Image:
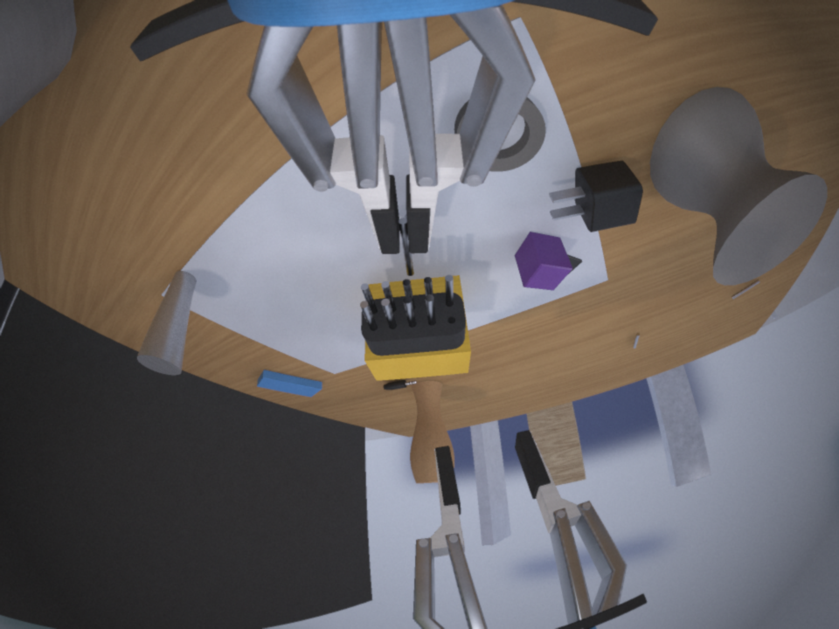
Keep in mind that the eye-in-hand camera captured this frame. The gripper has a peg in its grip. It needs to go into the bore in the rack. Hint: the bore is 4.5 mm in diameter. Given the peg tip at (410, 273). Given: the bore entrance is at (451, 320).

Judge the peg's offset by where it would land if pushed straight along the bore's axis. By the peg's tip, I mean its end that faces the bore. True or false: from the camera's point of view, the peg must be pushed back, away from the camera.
False

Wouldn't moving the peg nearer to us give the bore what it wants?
Yes
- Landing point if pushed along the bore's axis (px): (412, 283)
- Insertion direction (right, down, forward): [0.08, 0.51, 0.85]
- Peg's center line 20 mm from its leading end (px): (407, 250)

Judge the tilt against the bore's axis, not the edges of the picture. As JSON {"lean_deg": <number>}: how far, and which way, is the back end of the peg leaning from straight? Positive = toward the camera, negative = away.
{"lean_deg": 2}

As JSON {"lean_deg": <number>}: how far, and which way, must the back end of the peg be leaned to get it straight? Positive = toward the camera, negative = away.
{"lean_deg": -2}
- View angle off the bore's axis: 29°
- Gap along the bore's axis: 10.3 mm
